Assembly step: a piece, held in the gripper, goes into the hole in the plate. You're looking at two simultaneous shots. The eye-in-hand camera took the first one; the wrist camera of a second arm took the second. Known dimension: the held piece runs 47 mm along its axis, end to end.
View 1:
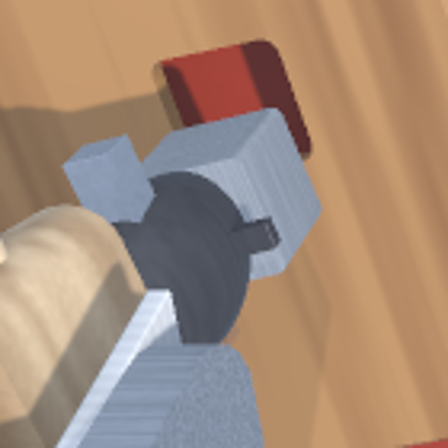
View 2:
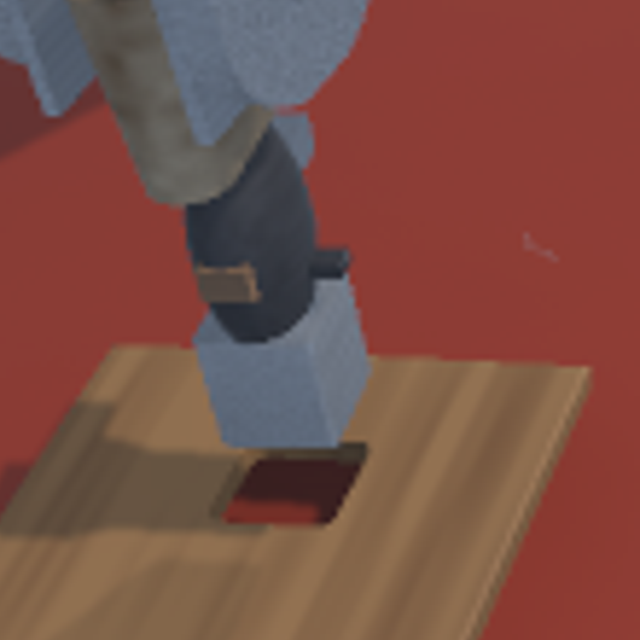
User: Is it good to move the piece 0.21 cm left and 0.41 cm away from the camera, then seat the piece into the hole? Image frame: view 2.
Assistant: Not yet. Roll the piece 2° clockwise, as seen from its rear end. Then make that move, and push it straight in.
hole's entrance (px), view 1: [232, 111]
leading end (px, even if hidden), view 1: [246, 172]
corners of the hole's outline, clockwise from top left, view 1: [146, 63], [273, 36], [317, 158], [193, 183]
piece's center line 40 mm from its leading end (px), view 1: [41, 439]
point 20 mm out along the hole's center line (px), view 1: [145, 202]
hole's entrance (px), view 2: [289, 481]
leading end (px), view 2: [297, 409]
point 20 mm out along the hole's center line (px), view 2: [242, 285]
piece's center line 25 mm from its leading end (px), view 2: [232, 153]
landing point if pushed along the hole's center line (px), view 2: [320, 502]
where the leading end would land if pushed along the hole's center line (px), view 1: [283, 129]
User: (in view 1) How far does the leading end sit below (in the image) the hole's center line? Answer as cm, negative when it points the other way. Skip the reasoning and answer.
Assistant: 0.17
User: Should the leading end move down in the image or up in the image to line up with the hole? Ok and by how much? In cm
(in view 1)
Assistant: up, 0.17 cm
